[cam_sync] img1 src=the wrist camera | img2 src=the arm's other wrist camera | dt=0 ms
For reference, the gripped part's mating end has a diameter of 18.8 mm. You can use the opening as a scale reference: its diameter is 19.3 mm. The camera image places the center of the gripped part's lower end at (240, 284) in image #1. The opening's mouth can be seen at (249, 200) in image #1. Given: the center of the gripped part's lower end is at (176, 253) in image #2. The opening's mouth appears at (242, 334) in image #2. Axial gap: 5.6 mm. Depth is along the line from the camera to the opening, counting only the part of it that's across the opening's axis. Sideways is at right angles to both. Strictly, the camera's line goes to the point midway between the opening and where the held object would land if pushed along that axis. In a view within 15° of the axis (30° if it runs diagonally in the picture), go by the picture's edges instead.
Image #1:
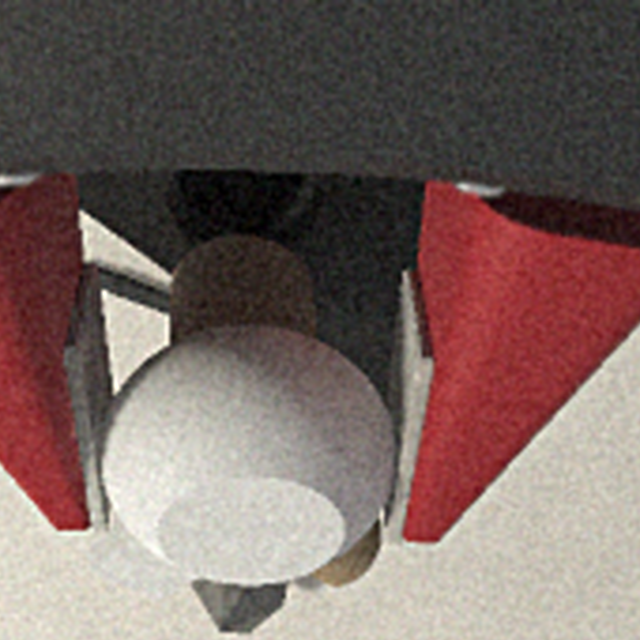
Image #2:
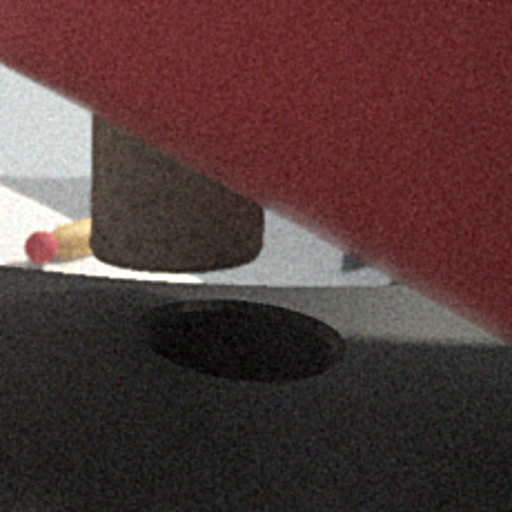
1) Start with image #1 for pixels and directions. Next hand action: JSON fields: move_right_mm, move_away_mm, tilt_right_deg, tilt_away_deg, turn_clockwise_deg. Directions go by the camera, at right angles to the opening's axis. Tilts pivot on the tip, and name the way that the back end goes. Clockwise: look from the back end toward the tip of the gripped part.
{"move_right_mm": 1.3, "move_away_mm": -10.5, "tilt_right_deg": -2, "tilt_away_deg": -5, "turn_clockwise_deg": 0}
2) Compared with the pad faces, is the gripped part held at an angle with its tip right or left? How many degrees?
3 degrees left
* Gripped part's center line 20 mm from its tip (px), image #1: (245, 386)
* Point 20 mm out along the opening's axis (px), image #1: (250, 281)
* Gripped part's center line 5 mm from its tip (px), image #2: (177, 207)
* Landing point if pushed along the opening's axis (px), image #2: (168, 303)
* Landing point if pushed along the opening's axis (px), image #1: (240, 262)
